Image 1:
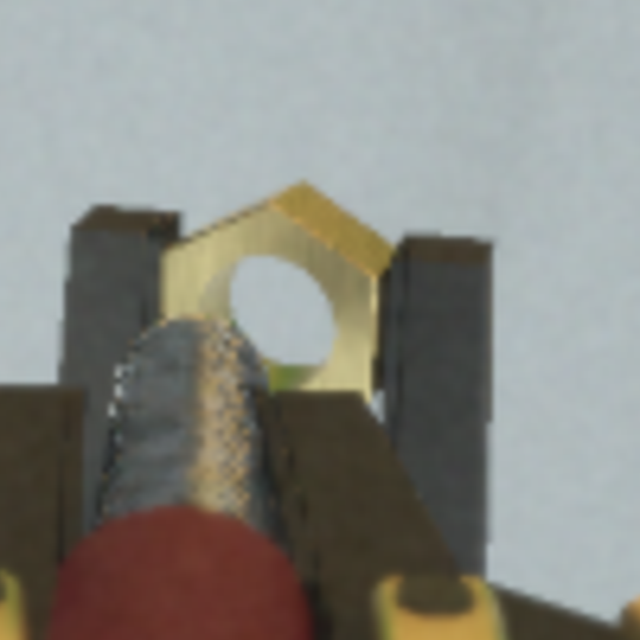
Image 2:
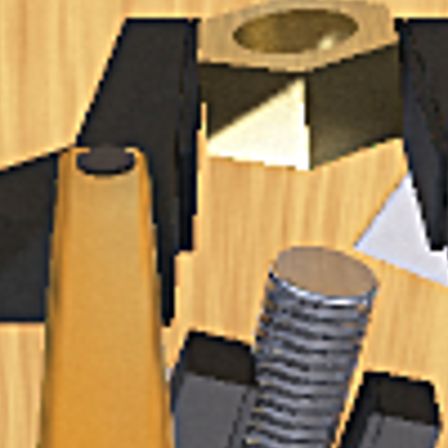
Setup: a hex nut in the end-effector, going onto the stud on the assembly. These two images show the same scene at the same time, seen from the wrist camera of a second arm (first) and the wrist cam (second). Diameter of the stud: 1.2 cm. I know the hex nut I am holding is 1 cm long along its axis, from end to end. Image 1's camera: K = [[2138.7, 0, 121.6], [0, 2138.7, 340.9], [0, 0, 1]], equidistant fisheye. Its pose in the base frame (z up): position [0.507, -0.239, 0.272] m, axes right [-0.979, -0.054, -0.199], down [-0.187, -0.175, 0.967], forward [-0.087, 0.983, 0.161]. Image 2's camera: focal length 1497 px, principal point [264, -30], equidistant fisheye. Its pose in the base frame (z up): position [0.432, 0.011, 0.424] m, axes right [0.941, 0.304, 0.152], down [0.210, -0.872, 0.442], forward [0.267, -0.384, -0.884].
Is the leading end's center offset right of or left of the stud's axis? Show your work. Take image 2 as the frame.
Leading end at [304, 124], stud at [326, 270]
Gap along the axis ≈ 15.9 mm
Pushed straight on, it lands at [271, 261]
Its miss has a component of 54.9 px left
Scale that way ≈ 9.5 px/mm
Offset = 54.9 / 9.5 = 5.8 mm
Answer: Left
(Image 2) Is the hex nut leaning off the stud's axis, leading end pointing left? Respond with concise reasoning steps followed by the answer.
Leading end at [304, 124]
10 mm back along its center line: [295, 32]
If it were straight, that would be at [325, 33]
The difference has a component of 29.2 px left
At about 10.11 px/mm, that's 29.2 / 10.11 = 2.9 mm
Its back end leans asin(2.9 / 10) = 17° that way, so its leading end points right
Answer: No
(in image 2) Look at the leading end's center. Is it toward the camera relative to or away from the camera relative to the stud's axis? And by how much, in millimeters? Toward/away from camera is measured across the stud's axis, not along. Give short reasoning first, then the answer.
Image 2: leading end at [304, 124], stud at [326, 270]
Image 1: leading end at [264, 327], stud at [193, 381]
Let g be the gap along the axis, d the offset away from image 2's camera, and s the offset to the right in image 2
s ≈ -5.8 mm
In image 2 it looks 13.8 mm out along the axis: 0.89 g + 0.45 d + 0.01 s = 13.8
In image 1 it looks 5.1 mm out along the axis: 0.31 g + 0.94 d - 0.16 s = 5.1
Solving: g = 16.0 mm, d = -0.8 mm
Answer: Toward, 0.8 mm
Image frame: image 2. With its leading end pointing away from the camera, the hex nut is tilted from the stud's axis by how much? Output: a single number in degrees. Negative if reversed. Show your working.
If it were straight, the hex nut would be seen about 69° from end-on
It's seen about 66° from end-on
Its back end leans 69 - 66 = 3° toward the camera, so its leading end points away from the camera
Answer: 3
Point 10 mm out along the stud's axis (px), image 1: [195, 344]
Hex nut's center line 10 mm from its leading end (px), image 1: [295, 300]
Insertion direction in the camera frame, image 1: [-0.05, 0.29, -0.95]
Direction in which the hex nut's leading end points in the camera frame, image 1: [-0.34, 0.25, -0.91]
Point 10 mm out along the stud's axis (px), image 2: [347, 186]
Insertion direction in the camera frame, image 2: [-0.20, 0.94, 0.28]
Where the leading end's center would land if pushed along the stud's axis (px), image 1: [267, 384]
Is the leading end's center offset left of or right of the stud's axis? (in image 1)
Right
